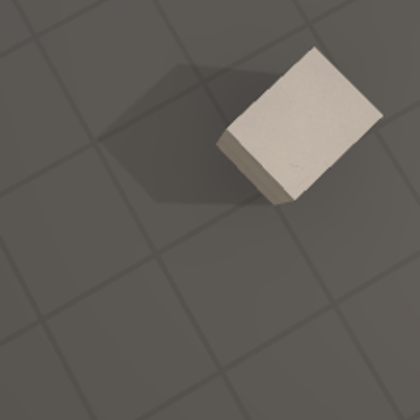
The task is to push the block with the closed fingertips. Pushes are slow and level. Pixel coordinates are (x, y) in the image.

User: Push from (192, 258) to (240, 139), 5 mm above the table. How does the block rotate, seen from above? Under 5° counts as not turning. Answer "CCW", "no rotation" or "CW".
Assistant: CW
